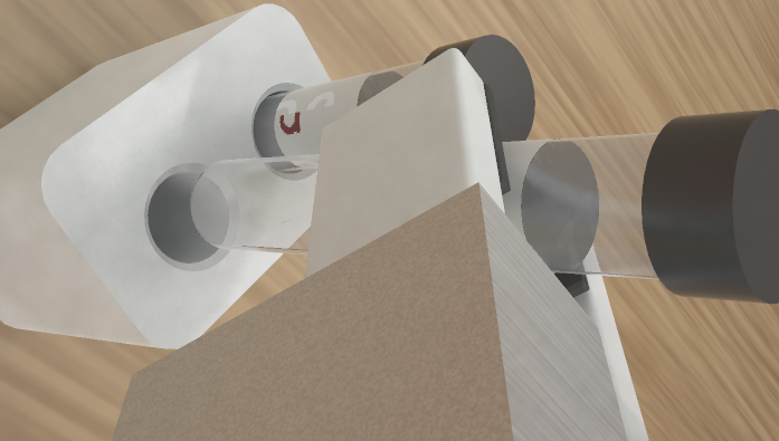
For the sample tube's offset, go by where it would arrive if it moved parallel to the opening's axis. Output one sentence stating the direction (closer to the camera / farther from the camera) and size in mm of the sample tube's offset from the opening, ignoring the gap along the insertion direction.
The sample tube is 2 mm farther from the camera.
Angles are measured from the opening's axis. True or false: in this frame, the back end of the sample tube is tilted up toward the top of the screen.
False
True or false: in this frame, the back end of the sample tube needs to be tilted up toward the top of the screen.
True
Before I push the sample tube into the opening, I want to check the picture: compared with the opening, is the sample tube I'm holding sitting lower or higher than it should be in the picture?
higher
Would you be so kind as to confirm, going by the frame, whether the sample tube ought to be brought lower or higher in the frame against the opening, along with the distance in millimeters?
Lower, 2 mm
